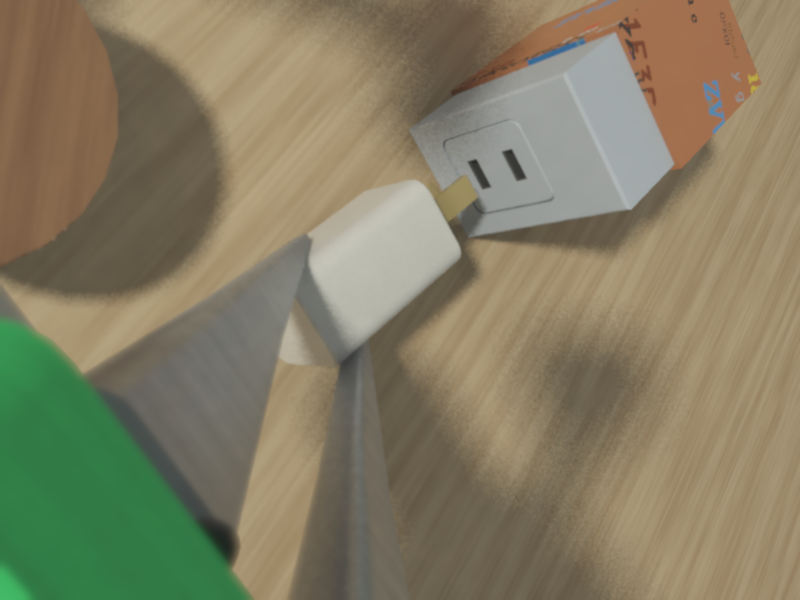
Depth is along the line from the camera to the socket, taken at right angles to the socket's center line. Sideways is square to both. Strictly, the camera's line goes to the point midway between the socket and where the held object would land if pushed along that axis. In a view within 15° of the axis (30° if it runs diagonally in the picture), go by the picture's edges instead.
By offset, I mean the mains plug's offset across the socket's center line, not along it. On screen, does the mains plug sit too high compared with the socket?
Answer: Yes

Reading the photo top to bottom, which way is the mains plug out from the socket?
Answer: Toward the top

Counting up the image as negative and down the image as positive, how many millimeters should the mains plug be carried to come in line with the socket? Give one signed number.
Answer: +3 mm

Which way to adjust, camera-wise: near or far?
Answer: Near.

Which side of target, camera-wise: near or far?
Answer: Far.

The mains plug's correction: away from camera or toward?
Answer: Toward the camera.

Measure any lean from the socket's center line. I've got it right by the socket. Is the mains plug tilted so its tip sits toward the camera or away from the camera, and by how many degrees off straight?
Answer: Tip toward the camera, 2°

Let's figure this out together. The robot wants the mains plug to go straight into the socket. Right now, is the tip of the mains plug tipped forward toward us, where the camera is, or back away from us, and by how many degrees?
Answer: Forward toward us, 2 degrees.

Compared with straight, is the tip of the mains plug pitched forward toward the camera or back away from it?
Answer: The tip is pitched forward toward the camera.
